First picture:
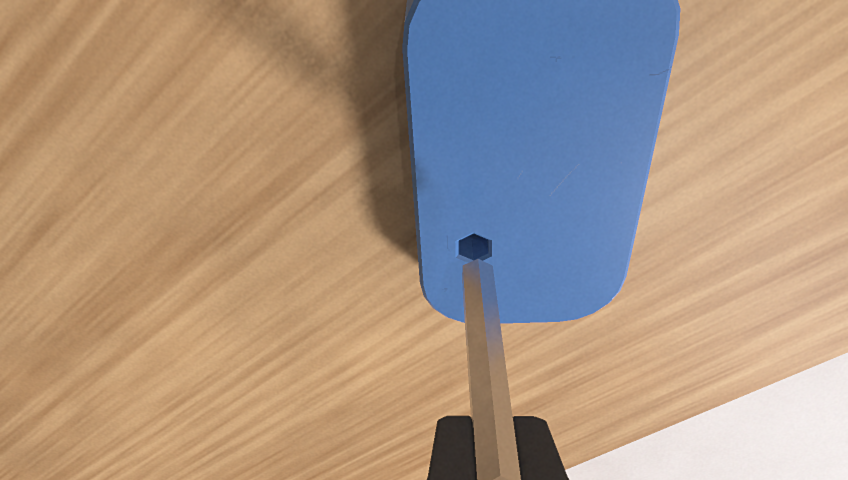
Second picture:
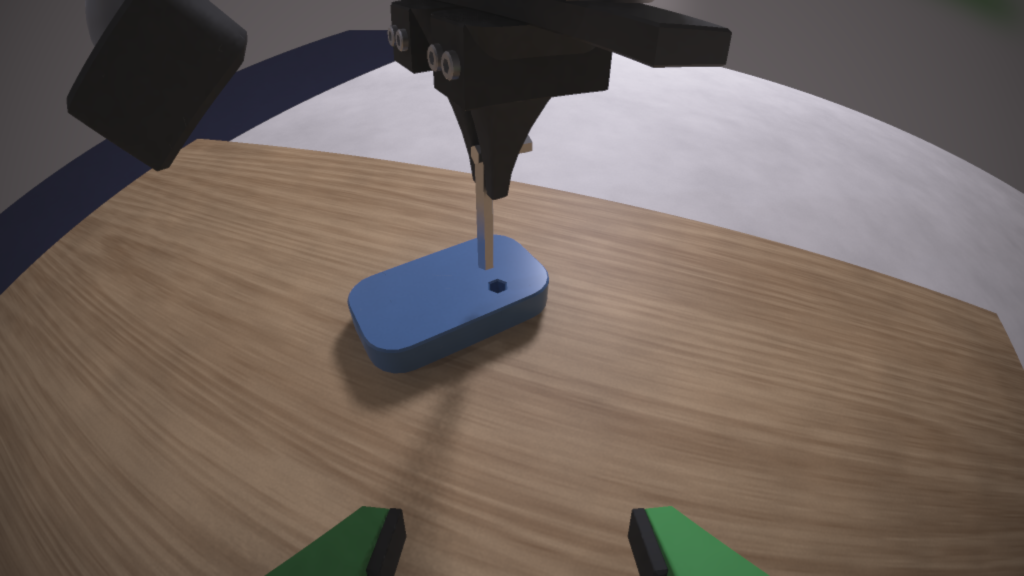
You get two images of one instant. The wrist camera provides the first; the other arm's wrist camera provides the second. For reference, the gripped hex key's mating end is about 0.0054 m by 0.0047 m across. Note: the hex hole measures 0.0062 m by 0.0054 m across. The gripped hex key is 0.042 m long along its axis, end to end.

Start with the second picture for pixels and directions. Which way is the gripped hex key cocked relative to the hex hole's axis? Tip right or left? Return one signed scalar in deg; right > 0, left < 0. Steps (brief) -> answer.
Tip at (486, 265)
30 mm back along its center line: (484, 182)
If it were straight, that would be at (484, 182)
The difference has a component of 0.0 px left
At about 3.6 px/mm, that's 0.0 / 3.6 = 0.0 mm
Its tail end leans asin(0.0 / 30) = 0° that way
Answer: 0
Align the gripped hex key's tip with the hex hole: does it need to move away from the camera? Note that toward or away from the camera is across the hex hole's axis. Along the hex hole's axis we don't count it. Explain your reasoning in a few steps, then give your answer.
The second picture: tip at (486, 265), hex hole at (497, 286)
The first picture: tip at (477, 270), hex hole at (473, 248)
Let g be the gap along the axis, d the offset away from the second picture's camera, and s the offset to the right in the second picture
s ≈ -3.6 mm
In the second picture it looks 6.5 mm out along the axis: 0.74 g + 0.67 d + 0.01 s = 6.5
In the first picture it looks 0.2 mm across the axis (right is positive): 0.83 d - 0.56 s = 0.2
Solving: g = 10.8 mm, d = -2.2 mm
Answer: Yes
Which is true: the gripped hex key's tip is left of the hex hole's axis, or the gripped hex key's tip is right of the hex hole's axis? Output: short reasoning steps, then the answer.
Tip at (486, 265), hex hole at (497, 286)
Gap along the axis ≈ 10.8 mm
Pushed straight in, it lands at (486, 290)
Its miss has a component of 10.9 px left
Scale that way ≈ 2.98 px/mm
Offset = 10.9 / 2.98 = 3.7 mm
Answer: Left
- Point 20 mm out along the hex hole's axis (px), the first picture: (481, 331)
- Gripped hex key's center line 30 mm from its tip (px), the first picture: (493, 436)
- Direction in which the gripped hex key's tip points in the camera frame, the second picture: [-0.02, 0.75, 0.66]
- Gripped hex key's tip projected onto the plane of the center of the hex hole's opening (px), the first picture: (473, 229)
